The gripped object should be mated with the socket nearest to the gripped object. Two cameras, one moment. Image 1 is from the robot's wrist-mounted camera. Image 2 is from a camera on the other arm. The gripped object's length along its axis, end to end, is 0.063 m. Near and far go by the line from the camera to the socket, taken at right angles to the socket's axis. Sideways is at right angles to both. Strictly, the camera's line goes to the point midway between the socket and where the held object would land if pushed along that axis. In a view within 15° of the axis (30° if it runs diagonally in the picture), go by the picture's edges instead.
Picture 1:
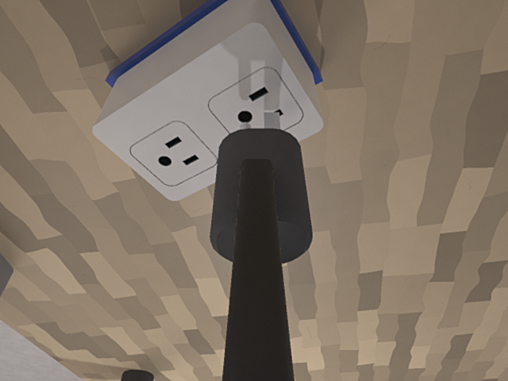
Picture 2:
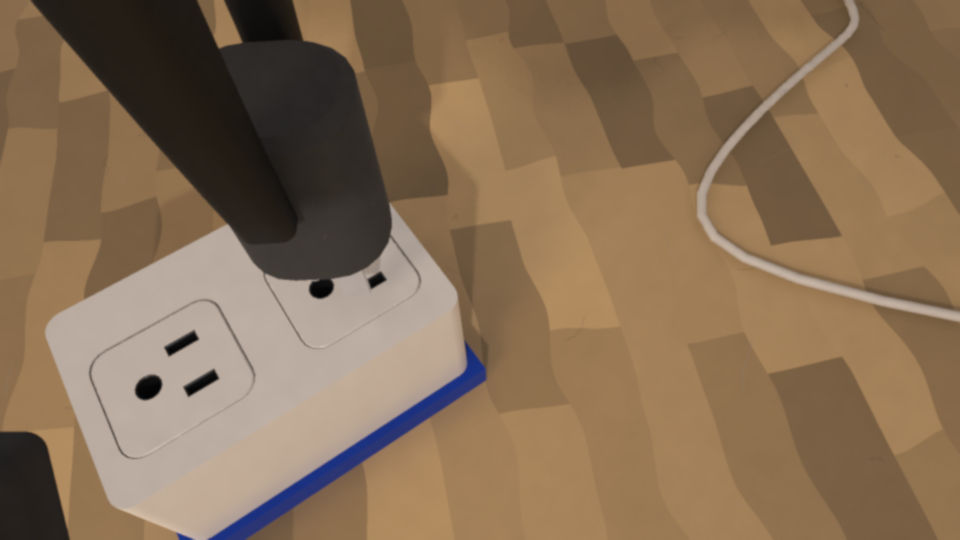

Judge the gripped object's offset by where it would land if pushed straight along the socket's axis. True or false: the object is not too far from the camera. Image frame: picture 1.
False
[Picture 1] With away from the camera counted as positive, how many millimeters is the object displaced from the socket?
3.1 mm
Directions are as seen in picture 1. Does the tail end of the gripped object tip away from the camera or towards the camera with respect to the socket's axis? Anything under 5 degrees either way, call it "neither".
neither
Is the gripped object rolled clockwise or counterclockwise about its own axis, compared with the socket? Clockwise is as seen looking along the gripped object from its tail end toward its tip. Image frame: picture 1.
clockwise
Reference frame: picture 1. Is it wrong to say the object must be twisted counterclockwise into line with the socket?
No
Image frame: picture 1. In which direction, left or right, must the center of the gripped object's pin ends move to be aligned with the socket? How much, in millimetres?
left, 1.2 mm
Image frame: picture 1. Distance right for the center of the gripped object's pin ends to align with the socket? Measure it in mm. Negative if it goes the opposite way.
-1.2
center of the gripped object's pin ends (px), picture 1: (259, 126)
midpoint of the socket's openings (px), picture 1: (256, 110)
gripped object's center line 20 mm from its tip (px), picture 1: (259, 156)
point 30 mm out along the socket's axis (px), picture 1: (256, 154)
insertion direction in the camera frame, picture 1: [0.00, -0.70, 0.71]
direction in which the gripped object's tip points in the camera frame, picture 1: [0.00, -0.70, 0.71]
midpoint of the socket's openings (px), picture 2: (341, 276)
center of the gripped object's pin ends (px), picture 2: (339, 272)
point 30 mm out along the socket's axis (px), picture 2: (312, 209)
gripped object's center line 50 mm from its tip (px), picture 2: (280, 138)
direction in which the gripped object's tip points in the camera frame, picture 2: [0.04, 0.50, 0.86]
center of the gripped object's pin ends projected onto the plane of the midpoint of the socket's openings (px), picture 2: (345, 286)
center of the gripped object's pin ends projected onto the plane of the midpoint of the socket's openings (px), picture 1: (259, 116)
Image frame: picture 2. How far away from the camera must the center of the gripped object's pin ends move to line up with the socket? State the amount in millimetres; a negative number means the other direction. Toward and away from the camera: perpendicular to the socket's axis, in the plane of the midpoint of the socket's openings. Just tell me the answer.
3.3
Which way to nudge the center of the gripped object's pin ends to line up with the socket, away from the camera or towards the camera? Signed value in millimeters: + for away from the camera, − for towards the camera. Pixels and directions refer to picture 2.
3.3
